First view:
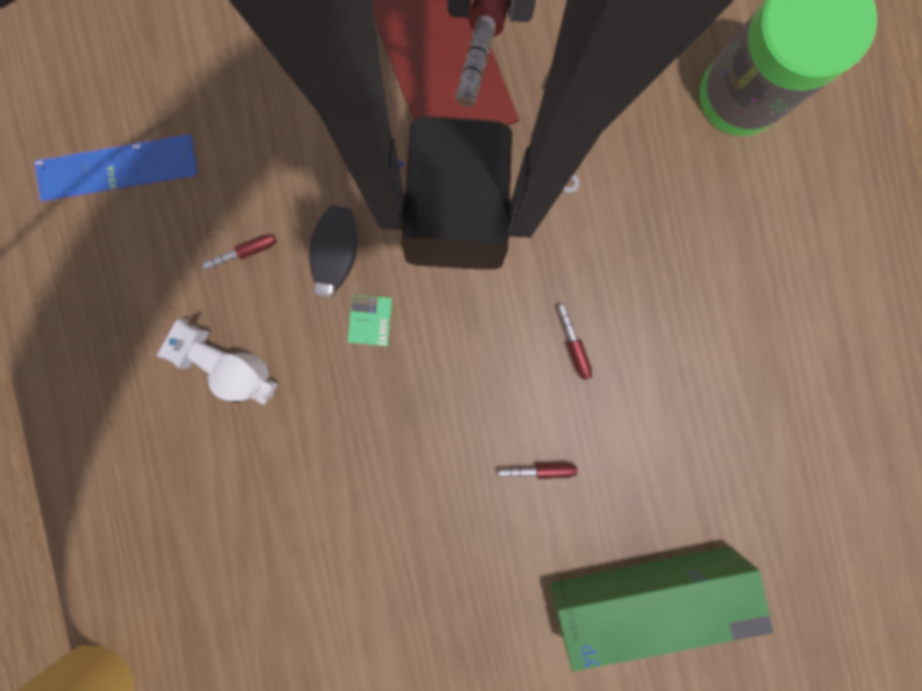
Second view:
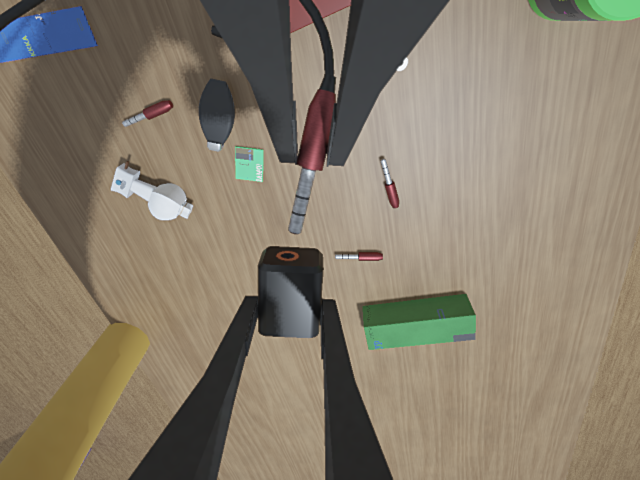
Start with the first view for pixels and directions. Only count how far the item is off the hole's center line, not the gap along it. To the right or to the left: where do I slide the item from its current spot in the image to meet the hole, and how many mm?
To the left, 2.7 mm
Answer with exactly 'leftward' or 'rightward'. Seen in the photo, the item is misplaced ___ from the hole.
rightward
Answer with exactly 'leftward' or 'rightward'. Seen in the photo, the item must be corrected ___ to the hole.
leftward
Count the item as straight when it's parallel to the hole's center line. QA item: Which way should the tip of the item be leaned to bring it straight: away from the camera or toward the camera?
The tip should be leaned 4° away from the camera.
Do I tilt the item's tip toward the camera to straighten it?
No.
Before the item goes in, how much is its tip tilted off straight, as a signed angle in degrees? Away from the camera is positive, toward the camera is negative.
-4°
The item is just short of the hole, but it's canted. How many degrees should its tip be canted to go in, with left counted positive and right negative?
-10°
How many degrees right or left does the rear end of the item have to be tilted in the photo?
10° left.
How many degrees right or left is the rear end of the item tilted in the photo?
10° right.
